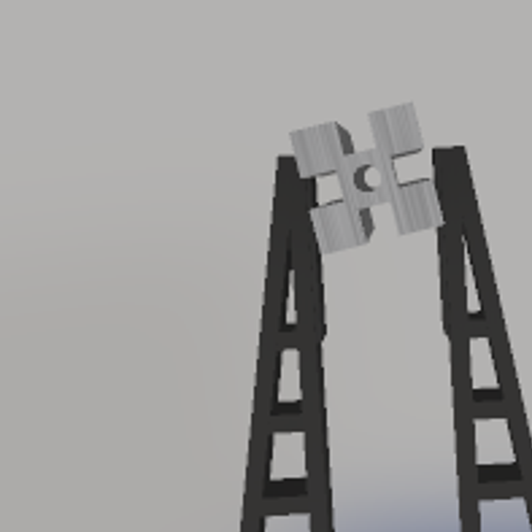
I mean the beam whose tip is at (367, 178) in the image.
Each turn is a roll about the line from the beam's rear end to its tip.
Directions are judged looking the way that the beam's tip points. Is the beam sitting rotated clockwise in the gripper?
yes
